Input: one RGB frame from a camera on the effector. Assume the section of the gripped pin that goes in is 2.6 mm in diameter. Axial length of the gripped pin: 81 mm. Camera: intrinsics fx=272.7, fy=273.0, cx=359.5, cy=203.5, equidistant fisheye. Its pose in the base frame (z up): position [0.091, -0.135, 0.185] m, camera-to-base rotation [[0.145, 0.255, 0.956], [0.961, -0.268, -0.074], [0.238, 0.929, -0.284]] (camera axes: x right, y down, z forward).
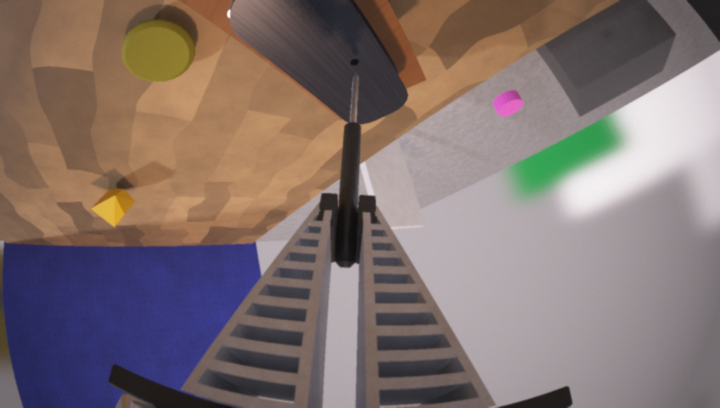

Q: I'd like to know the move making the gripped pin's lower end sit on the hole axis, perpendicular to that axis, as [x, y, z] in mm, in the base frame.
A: [2.0, 0.9, 0.0]
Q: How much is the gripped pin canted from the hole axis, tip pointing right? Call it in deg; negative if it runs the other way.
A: 15.4
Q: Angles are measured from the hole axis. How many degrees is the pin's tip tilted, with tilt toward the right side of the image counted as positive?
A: 15.4°
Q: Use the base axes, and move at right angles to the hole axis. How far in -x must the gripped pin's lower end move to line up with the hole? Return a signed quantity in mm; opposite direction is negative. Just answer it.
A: -2.0
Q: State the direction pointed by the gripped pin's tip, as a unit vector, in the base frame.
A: [0.05, 0.27, -0.96]
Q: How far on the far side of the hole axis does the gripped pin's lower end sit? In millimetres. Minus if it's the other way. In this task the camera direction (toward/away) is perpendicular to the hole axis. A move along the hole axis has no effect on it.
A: -2.0
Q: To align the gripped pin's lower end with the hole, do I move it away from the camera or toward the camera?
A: away
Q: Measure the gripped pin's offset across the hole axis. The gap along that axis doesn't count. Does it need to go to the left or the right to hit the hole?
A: right
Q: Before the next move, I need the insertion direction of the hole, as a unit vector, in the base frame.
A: [0.00, 0.00, -1.00]
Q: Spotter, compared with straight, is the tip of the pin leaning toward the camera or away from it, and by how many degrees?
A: Away from the camera, 4.2°
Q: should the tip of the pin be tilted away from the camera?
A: no
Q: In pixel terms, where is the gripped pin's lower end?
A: (356, 72)
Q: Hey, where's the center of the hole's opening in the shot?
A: (354, 62)
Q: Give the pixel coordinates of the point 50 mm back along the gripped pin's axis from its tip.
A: (349, 176)
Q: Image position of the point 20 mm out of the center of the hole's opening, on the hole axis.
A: (365, 93)
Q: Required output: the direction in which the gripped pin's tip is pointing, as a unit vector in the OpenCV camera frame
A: [0.04, -0.95, 0.30]
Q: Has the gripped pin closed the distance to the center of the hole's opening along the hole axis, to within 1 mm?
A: no
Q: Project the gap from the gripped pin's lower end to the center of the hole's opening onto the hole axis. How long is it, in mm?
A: 8.5 mm
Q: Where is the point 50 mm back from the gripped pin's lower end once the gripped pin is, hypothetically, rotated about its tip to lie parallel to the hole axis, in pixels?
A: (389, 173)
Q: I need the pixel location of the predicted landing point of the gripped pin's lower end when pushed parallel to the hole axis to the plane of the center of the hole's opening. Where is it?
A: (351, 59)
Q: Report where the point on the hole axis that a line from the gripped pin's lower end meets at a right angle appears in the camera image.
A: (359, 74)
